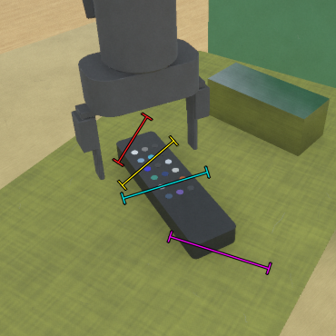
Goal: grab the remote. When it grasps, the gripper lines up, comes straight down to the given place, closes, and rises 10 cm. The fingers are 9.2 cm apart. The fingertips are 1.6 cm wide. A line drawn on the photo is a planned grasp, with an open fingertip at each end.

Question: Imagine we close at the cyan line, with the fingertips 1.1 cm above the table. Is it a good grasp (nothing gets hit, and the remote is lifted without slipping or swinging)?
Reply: Yes.
